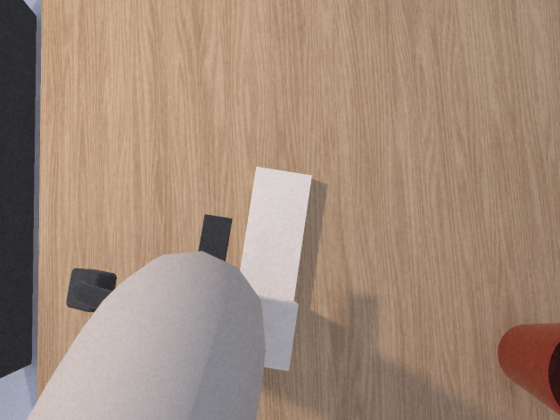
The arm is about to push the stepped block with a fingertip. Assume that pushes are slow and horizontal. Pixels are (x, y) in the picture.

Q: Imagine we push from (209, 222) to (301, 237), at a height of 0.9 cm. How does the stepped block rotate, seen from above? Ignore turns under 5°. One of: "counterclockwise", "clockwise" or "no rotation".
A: clockwise
